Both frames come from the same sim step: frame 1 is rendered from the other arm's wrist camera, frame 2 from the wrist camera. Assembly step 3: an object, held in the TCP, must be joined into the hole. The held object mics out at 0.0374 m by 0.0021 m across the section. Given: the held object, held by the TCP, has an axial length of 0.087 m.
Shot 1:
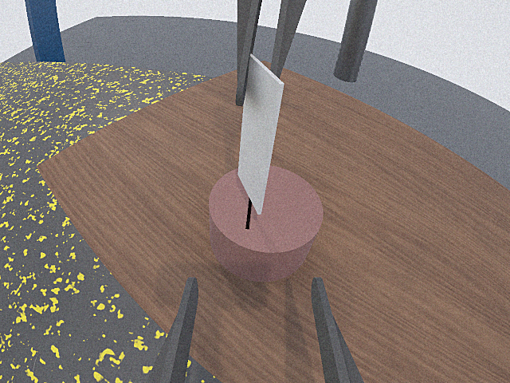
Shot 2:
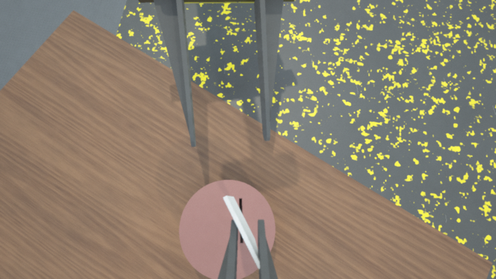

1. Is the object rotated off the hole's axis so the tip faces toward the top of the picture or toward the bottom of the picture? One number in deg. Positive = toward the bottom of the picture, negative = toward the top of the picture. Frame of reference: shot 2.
0

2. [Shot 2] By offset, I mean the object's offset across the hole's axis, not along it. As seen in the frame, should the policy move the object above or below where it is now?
Below

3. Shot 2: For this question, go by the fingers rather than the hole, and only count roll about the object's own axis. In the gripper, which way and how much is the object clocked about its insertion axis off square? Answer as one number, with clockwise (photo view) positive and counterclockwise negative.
-28°

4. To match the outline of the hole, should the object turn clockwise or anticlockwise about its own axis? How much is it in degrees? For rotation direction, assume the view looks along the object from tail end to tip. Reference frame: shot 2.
26 degrees clockwise

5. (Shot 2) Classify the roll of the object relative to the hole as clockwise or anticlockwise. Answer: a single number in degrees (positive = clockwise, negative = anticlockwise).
-26
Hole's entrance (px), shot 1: (249, 207)
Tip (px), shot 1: (248, 193)
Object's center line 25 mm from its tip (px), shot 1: (252, 164)
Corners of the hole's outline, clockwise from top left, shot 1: (250, 188), (253, 188), (249, 228), (245, 228)
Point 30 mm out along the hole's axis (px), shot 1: (254, 176)
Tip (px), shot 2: (243, 218)
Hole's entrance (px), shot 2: (241, 220)
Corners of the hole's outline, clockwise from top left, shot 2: (239, 198), (241, 198), (243, 243), (240, 243)
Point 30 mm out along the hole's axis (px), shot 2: (240, 223)
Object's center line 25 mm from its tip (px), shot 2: (242, 220)
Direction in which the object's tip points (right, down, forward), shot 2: [-0.01, 0.23, 0.97]
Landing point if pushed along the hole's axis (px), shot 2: (243, 216)
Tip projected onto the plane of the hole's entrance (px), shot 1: (246, 210)
